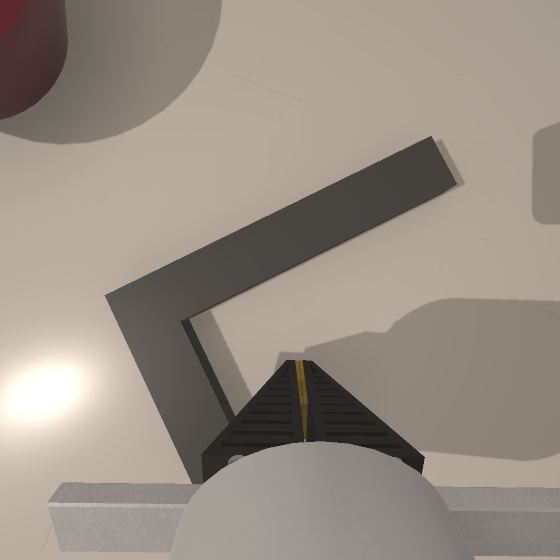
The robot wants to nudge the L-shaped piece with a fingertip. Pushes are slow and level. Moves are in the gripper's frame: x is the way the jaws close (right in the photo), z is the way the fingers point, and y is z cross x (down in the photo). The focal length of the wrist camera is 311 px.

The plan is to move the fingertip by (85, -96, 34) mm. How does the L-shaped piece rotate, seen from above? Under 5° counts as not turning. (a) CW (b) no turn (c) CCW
b

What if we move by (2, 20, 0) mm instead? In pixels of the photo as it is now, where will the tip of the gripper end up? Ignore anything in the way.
(301, 414)

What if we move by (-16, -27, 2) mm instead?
(261, 315)

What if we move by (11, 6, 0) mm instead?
(322, 389)

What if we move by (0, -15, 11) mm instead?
(298, 333)
